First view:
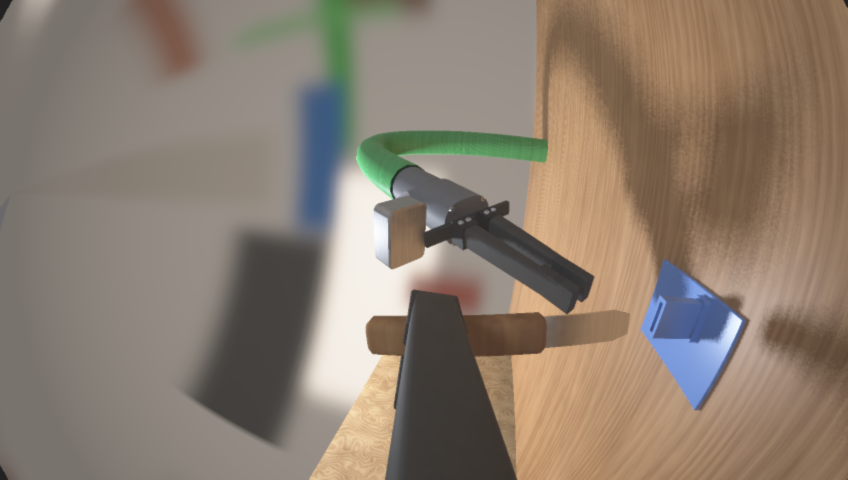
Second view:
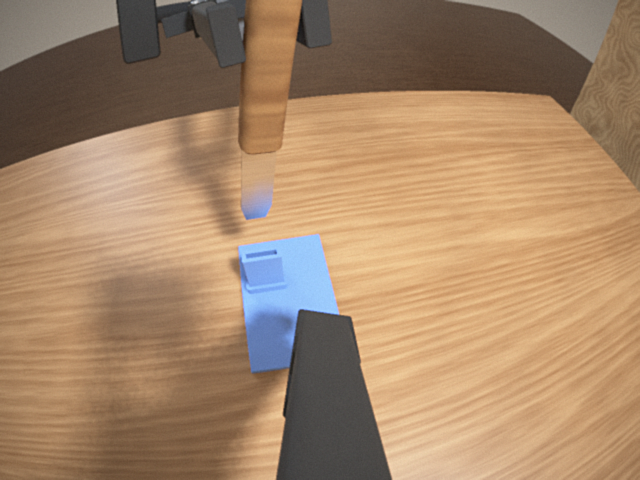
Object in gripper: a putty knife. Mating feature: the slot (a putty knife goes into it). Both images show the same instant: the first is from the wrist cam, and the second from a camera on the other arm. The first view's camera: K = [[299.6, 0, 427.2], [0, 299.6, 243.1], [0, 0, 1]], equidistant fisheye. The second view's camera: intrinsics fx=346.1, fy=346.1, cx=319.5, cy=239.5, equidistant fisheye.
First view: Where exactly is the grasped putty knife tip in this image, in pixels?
(628, 323)
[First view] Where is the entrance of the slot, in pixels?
(656, 317)
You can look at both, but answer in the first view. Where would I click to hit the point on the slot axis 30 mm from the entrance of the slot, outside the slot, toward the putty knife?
(606, 314)
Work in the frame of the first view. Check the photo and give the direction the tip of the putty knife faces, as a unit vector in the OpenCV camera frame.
[0.99, -0.05, -0.16]
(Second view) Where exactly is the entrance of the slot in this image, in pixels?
(261, 254)
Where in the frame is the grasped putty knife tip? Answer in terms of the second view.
(255, 218)
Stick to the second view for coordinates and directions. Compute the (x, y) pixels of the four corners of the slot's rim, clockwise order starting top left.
(245, 254), (276, 249), (277, 254), (246, 258)
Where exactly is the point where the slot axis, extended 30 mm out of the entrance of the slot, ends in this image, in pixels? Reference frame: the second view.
(253, 216)
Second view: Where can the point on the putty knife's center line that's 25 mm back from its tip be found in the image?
(257, 178)
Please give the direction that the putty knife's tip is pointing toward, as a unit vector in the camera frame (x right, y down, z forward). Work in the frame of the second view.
[-0.16, 0.65, 0.74]
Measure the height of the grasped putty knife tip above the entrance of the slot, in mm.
20.5
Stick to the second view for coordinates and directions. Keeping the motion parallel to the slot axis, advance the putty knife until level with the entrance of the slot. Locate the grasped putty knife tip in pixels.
(260, 242)
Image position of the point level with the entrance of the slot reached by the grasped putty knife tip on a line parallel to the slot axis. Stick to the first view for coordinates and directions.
(662, 325)
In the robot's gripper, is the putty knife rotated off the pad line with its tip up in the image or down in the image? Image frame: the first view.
up
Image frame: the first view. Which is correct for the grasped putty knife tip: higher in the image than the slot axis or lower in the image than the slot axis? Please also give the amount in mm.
3.7 mm lower
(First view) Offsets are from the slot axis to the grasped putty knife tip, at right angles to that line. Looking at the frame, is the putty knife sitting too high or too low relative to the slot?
Too low
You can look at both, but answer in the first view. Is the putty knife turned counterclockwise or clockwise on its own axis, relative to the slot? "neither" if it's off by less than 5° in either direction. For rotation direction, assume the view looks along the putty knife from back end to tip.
counterclockwise
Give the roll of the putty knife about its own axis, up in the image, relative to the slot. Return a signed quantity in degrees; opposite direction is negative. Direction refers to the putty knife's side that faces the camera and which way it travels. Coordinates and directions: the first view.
9
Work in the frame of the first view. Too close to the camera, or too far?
Too close.
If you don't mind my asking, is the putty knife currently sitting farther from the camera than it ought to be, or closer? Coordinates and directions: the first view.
closer
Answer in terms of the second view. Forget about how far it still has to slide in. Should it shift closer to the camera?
Yes
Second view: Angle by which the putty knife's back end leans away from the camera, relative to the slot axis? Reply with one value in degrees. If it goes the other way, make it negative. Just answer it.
3
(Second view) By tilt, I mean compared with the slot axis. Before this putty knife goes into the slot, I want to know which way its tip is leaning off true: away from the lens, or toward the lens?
Toward the lens
